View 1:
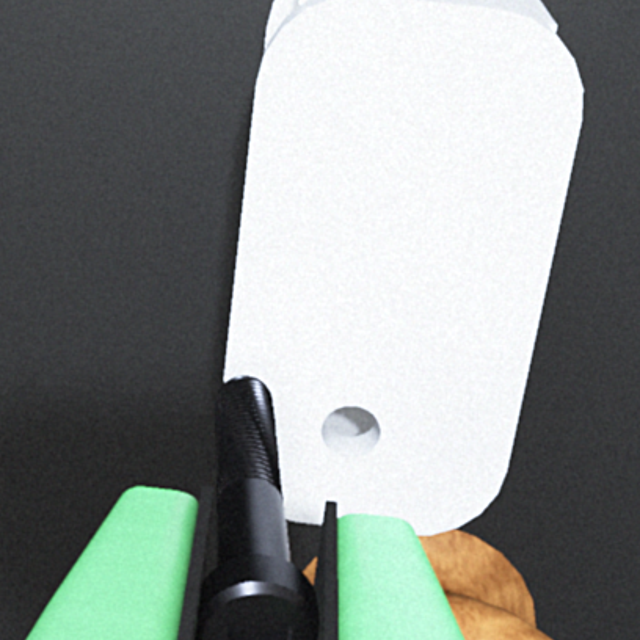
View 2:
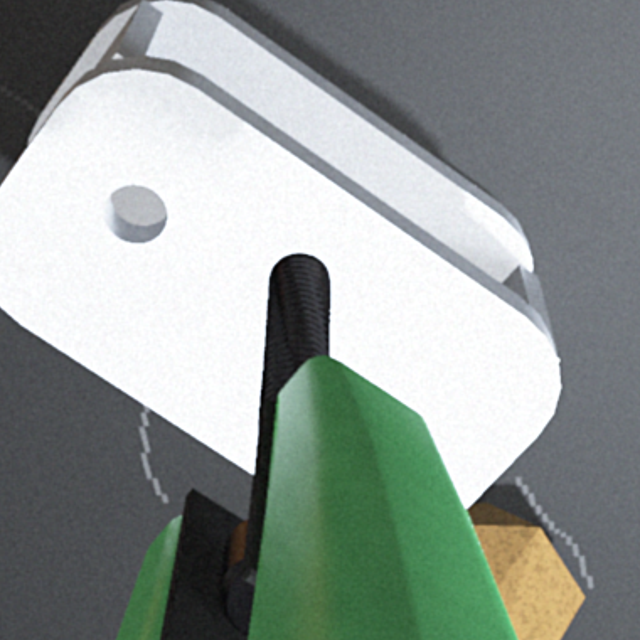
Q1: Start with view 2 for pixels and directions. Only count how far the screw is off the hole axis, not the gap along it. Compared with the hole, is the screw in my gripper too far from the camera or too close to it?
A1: It's too close to the camera.
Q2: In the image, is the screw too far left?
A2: No
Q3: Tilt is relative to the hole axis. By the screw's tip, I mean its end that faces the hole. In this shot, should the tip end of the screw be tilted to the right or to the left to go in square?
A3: It should be tilted to the right.
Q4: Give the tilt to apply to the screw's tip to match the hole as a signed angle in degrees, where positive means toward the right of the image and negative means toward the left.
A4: +2°
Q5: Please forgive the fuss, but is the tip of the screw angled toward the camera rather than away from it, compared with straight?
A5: Yes
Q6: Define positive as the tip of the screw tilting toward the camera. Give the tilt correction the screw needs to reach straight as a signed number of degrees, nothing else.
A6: -5
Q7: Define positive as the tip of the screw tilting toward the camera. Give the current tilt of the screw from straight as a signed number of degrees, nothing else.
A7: 5
